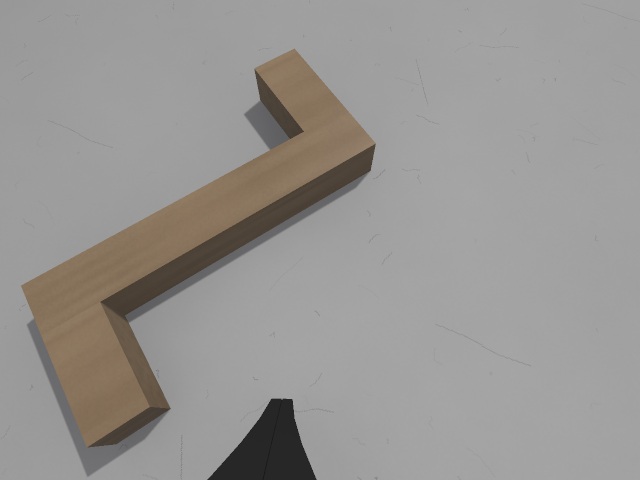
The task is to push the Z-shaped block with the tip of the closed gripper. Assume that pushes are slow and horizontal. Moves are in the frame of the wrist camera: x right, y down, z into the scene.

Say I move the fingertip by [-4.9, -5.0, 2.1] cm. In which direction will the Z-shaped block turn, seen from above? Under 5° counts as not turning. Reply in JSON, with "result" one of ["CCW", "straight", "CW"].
{"result": "CW"}

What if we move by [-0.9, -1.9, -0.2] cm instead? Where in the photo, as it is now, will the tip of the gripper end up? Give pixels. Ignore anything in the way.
[245, 352]
